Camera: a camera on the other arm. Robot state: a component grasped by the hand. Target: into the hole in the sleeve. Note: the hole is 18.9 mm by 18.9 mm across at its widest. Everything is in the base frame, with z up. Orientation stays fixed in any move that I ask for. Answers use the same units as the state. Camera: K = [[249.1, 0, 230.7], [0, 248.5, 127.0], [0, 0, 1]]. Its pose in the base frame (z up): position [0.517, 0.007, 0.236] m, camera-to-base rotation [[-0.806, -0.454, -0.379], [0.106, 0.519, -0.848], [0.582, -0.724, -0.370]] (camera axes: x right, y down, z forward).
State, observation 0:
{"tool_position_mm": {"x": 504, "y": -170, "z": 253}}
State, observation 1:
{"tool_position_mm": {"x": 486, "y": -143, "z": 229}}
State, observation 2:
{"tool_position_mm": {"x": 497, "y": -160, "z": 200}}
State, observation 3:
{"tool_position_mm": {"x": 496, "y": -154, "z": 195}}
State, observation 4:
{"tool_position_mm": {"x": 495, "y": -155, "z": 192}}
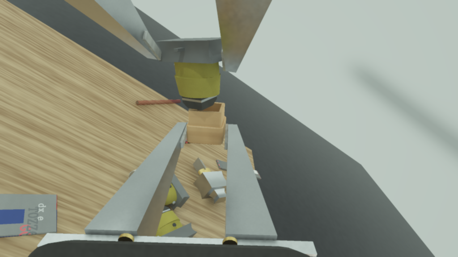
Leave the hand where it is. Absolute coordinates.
{"x": 495, "y": -155, "z": 192}
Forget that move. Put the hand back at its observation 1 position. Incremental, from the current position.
{"x": -9, "y": 12, "z": 37}
